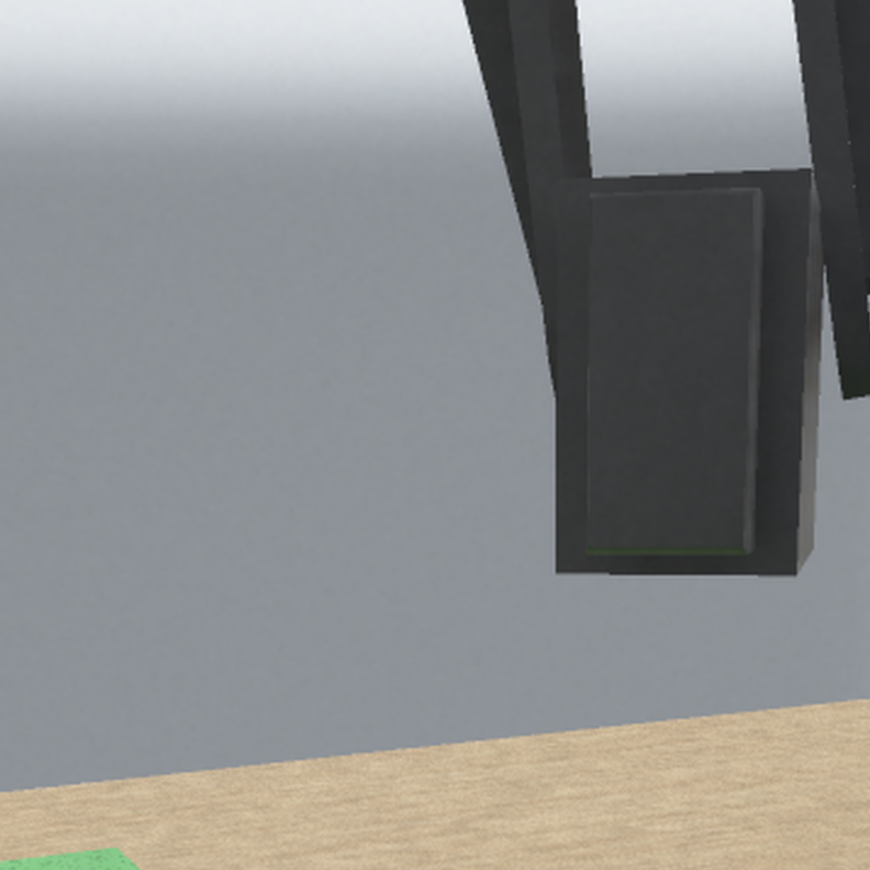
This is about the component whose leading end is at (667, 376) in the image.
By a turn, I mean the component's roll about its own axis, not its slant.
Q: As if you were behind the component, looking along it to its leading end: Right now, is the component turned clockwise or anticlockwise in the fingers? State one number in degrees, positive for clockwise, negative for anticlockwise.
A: -10
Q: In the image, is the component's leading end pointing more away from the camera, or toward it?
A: toward
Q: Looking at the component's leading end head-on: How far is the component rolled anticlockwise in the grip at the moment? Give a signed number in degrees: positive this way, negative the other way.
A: -10
